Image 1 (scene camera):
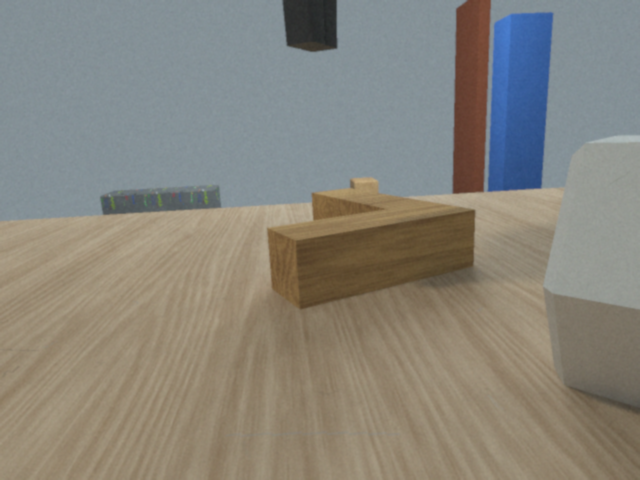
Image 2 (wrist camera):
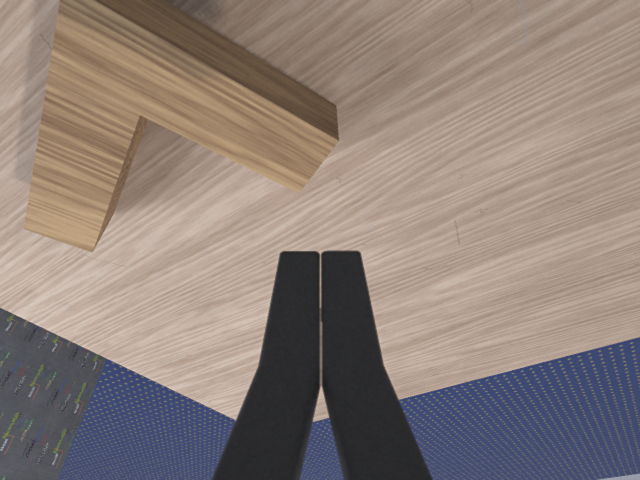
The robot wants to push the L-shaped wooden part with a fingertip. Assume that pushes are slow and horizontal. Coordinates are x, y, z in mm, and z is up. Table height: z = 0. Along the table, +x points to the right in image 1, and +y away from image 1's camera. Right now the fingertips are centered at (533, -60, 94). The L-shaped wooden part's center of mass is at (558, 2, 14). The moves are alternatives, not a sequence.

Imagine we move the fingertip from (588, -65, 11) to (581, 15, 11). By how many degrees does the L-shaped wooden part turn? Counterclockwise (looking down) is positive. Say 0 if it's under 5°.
33

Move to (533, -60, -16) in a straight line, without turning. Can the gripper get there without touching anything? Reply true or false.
false

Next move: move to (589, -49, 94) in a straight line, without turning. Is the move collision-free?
Yes

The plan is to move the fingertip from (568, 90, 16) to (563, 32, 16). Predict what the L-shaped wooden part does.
It slides, and turns counterclockwise by about 15° (seen from above).

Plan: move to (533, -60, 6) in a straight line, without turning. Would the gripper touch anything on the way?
Yes

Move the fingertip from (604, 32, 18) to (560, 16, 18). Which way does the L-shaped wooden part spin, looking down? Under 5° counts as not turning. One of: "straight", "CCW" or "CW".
CCW
